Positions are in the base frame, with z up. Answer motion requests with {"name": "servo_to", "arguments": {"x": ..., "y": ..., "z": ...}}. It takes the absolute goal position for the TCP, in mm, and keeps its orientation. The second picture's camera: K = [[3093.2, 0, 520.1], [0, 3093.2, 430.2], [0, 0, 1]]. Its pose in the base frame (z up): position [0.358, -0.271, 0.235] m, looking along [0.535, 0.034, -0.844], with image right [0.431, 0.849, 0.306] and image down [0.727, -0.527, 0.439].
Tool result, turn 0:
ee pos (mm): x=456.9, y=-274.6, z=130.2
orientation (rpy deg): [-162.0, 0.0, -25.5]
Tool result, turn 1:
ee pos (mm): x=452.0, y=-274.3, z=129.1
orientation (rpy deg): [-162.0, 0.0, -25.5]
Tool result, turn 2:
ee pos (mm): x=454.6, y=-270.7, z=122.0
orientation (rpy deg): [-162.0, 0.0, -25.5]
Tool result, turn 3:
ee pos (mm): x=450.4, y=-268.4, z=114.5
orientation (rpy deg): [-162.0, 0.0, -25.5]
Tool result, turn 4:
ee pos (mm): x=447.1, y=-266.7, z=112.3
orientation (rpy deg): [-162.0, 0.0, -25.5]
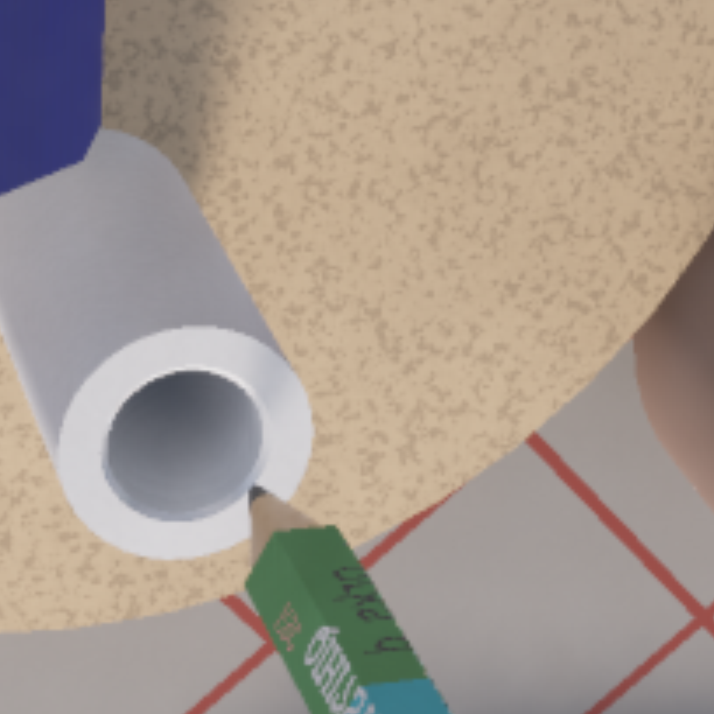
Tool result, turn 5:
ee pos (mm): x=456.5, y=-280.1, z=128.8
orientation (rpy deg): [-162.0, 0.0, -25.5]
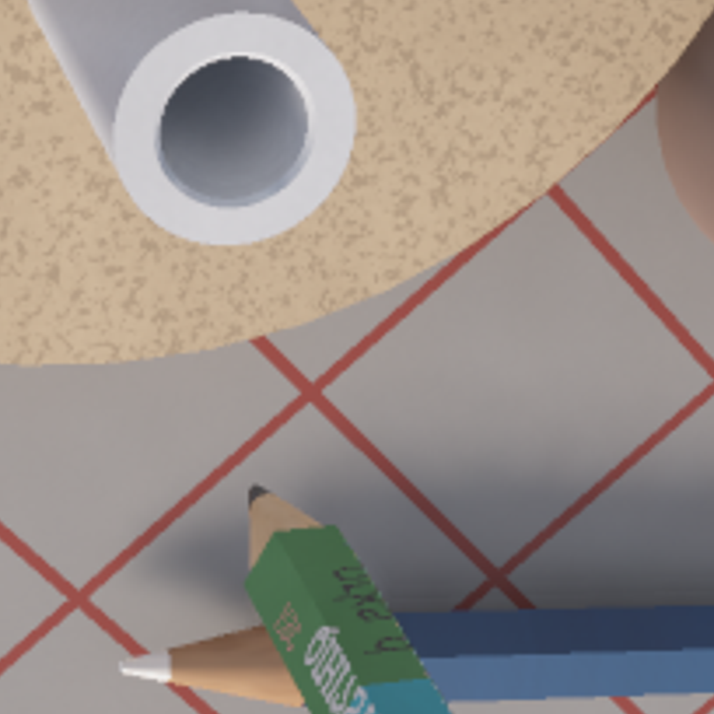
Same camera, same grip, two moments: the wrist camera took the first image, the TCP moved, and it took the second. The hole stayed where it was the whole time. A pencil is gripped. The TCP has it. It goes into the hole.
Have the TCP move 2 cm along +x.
{"name": "servo_to", "arguments": {"x": 476.5, "y": -280.1, "z": 128.8}}
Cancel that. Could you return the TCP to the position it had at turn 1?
{"name": "servo_to", "arguments": {"x": 452.0, "y": -274.3, "z": 129.1}}
